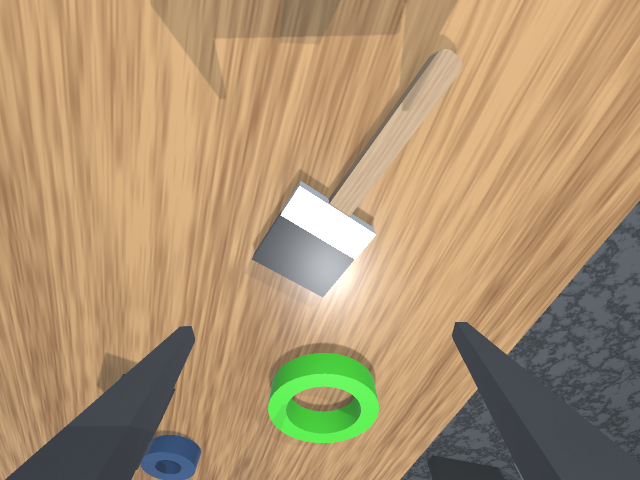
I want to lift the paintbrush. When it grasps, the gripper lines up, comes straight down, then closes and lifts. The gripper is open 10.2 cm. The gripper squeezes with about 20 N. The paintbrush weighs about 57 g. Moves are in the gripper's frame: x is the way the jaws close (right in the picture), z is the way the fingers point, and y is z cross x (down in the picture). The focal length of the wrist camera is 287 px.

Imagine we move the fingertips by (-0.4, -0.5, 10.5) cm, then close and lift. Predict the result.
The fingers miss it, and close on air.

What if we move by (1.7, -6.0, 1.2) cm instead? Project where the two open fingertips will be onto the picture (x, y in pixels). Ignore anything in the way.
(220, 171) and (526, 165)

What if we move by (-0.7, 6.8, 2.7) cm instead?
(225, 385) and (400, 382)

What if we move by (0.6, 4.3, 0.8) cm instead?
(232, 386) and (442, 383)

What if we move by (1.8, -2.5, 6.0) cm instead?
(261, 215) and (449, 211)

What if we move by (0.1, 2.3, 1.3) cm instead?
(217, 349) and (435, 346)

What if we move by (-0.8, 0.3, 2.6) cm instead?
(199, 297) and (411, 293)
